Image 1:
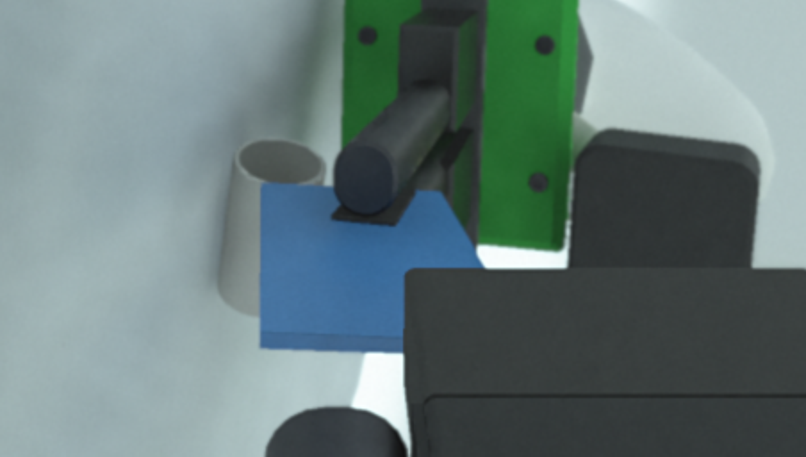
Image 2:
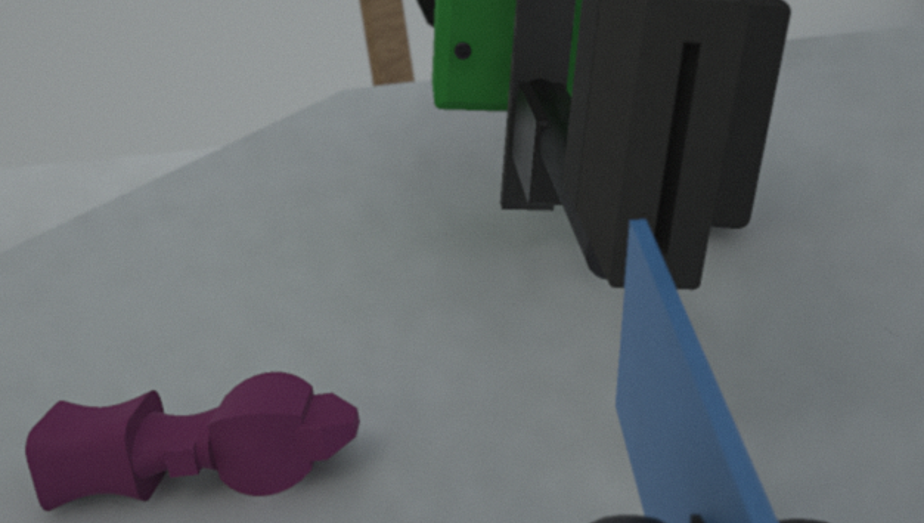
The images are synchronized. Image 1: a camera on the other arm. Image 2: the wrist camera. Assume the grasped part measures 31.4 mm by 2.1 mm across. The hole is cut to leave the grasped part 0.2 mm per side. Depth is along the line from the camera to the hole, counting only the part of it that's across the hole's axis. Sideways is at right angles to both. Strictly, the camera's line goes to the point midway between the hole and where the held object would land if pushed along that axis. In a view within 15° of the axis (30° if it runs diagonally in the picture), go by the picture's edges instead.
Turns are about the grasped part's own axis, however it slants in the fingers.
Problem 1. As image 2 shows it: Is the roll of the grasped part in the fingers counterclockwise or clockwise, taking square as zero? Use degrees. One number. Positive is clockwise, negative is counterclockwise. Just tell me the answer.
-2.7
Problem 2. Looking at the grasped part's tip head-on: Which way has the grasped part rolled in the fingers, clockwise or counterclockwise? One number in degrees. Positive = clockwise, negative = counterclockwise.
2.7
